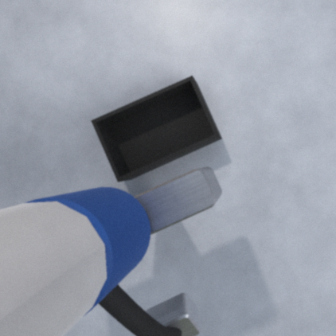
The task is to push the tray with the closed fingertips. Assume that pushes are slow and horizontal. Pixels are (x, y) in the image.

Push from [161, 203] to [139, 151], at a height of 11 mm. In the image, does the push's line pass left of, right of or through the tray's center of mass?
Left of it

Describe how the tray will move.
It slides, and turns clockwise by about 20° (seen from above).
